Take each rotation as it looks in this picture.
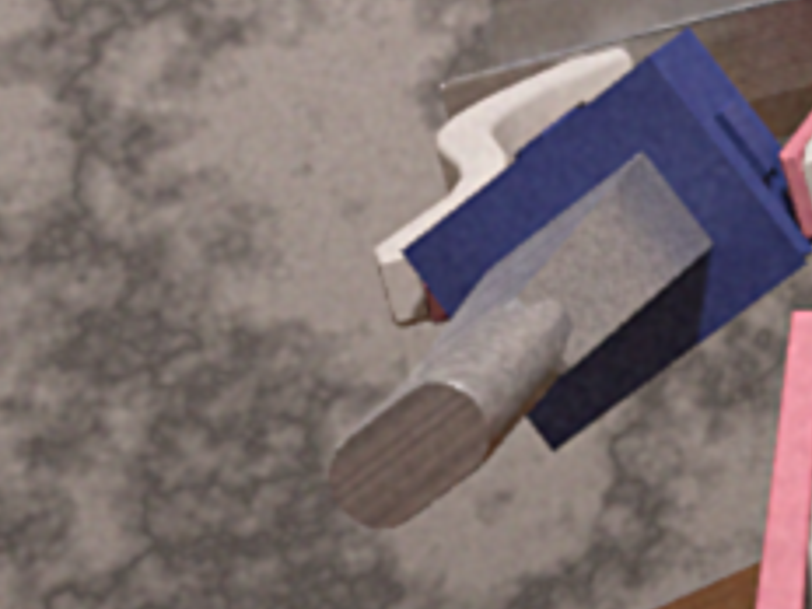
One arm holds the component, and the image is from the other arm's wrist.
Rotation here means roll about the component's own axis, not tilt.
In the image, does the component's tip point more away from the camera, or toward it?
toward
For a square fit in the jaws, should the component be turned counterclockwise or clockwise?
clockwise
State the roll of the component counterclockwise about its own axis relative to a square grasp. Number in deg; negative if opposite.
23
